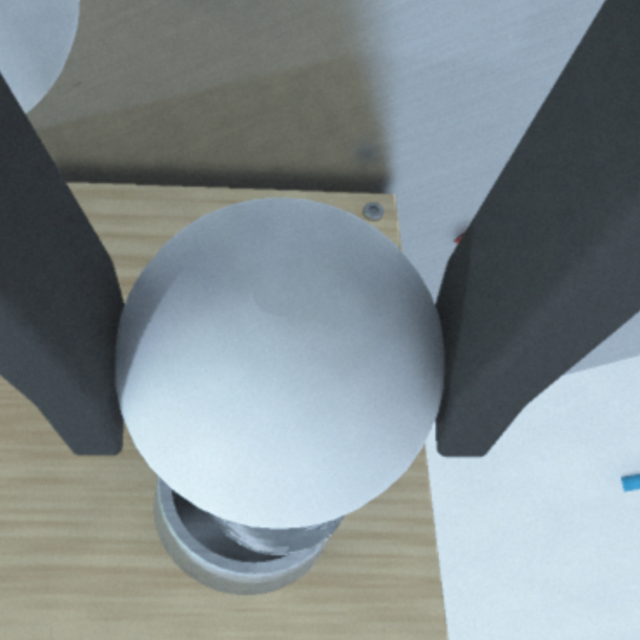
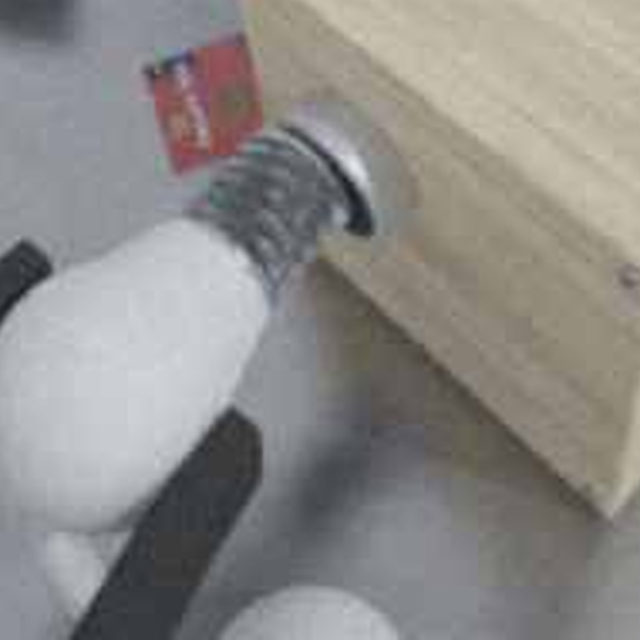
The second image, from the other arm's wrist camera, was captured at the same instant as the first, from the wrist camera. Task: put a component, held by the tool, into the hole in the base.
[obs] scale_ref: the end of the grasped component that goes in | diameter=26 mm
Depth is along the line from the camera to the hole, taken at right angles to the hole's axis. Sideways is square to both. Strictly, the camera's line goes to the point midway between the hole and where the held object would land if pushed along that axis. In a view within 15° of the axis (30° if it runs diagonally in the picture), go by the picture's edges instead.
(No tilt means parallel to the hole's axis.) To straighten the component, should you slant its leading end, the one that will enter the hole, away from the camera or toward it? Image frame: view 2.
toward
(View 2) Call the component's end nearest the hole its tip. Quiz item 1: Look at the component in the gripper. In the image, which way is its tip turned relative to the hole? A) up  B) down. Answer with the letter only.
A
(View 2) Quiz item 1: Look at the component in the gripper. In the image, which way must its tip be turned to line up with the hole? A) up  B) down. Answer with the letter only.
B
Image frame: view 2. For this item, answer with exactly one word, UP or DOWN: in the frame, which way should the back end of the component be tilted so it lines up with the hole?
UP
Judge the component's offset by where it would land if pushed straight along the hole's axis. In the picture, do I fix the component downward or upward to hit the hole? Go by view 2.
Fix it downward in the picture.
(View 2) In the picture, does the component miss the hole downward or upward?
It misses upward in the picture.
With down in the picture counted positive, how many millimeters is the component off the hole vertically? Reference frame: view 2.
-4.3 mm
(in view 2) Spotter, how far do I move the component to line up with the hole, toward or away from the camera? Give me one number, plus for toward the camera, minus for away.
+1.6 mm
